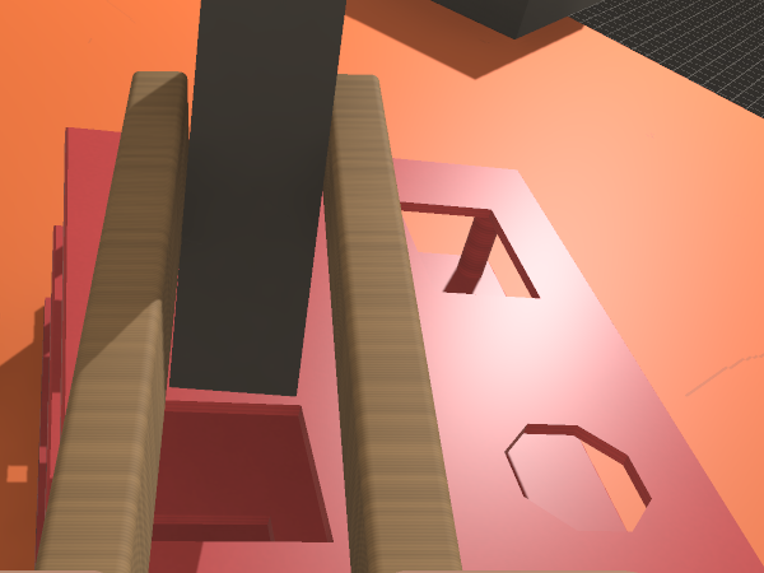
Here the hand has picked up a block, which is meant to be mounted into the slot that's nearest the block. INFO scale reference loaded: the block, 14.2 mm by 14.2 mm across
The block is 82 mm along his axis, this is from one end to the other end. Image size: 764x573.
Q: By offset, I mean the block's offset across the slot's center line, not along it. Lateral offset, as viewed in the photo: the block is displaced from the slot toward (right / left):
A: Left
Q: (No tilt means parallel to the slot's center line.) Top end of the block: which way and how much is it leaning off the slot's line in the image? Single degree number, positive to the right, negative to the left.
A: -7°
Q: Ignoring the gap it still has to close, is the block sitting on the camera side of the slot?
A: No
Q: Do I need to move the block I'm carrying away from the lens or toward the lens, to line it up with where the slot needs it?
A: I need to move it toward the lens.
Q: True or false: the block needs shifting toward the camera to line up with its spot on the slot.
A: True
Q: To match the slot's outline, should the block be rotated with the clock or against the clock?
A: against
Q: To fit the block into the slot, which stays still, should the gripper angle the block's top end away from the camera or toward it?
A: Angle the top end 10 degrees toward the camera.
